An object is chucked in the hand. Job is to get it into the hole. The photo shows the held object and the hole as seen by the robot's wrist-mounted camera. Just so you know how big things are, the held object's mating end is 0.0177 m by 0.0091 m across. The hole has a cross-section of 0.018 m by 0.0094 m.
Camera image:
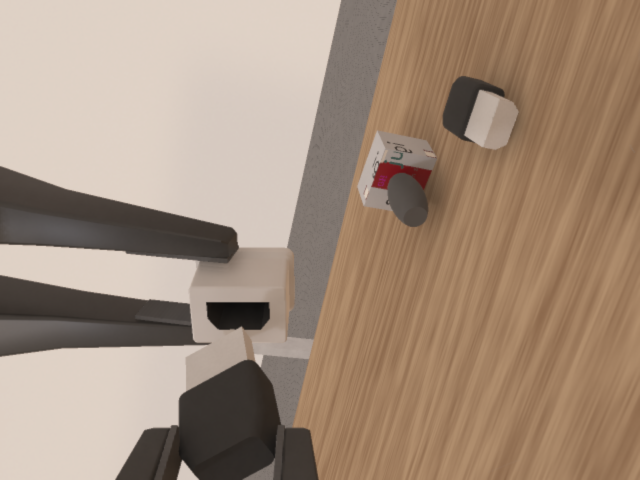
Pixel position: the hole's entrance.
(238, 315)
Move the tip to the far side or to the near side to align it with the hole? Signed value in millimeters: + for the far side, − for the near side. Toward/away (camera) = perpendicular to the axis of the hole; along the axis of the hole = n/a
-7.2
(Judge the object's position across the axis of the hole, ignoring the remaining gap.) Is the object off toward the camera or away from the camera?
away from the camera
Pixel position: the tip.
(222, 352)
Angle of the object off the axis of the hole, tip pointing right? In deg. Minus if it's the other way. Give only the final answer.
-11.6
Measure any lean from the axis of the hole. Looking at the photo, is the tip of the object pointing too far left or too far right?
It's pointing too far left.
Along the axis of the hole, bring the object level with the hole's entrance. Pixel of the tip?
(226, 334)
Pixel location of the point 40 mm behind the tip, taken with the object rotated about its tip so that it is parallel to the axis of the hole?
(195, 461)
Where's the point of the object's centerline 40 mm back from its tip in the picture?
(233, 461)
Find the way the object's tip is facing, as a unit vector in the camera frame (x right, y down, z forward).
[-0.21, -0.43, 0.88]
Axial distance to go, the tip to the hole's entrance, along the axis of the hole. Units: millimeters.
8.7 mm
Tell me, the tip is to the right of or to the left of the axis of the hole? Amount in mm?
left, 2.2 mm
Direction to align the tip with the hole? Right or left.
right
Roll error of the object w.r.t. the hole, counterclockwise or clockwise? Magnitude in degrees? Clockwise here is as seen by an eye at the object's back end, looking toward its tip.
counterclockwise, 26.8°
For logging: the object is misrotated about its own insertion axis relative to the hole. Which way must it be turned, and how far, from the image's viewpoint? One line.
clockwise 26.8 degrees
